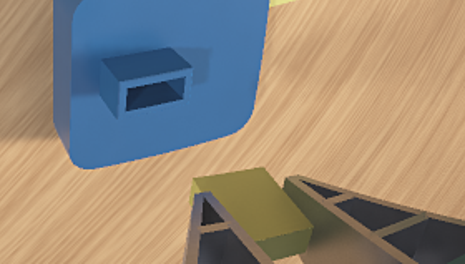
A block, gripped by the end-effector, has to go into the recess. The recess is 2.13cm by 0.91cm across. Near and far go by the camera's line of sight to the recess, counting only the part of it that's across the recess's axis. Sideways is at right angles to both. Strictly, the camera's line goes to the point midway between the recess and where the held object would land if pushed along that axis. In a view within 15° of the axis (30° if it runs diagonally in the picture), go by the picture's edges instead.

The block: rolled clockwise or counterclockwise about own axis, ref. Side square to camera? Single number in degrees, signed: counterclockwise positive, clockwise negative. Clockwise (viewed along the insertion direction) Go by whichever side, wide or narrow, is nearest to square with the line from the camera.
-34
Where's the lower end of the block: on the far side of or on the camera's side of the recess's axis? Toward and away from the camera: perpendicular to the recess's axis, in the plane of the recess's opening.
Far side
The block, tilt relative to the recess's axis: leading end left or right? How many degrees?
Right, 5 degrees
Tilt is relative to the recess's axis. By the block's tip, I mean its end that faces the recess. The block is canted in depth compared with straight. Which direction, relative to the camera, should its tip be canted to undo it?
Toward the camera
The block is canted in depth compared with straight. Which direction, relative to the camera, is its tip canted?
Away from the camera
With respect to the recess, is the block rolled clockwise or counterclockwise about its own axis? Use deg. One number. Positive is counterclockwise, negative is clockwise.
-2
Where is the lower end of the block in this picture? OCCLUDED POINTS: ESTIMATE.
(226, 184)
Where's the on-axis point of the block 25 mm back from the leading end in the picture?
(263, 239)
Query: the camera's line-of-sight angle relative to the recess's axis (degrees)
41 degrees
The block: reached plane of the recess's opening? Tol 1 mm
No
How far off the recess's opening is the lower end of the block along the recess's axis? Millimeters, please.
46 mm
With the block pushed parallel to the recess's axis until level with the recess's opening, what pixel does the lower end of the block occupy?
(155, 104)
